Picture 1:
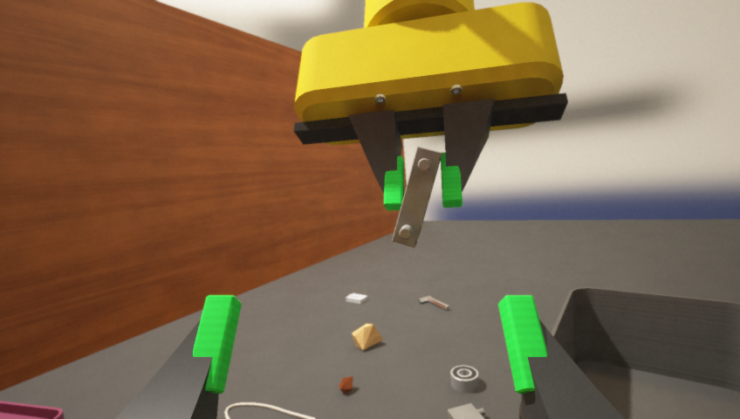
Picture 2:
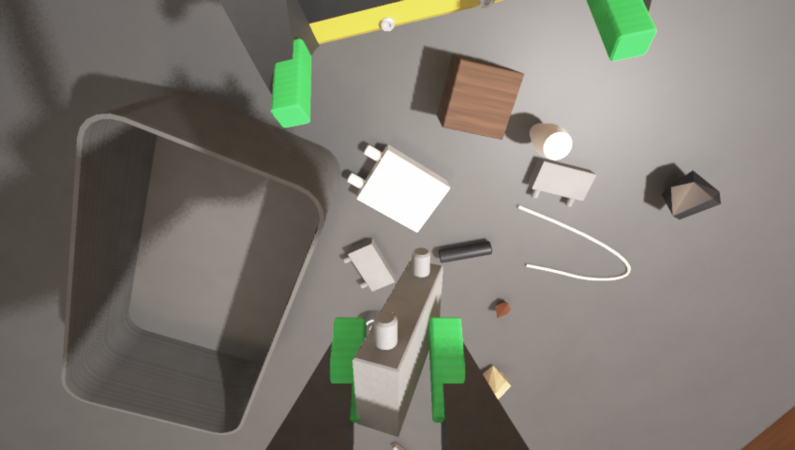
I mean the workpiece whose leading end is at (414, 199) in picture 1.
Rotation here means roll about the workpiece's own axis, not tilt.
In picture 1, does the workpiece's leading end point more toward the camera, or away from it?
toward
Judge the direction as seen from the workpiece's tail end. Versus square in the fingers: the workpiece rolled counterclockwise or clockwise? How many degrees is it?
19 degrees counterclockwise
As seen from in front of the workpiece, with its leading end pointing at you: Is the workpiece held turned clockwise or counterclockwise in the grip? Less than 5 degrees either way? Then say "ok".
clockwise
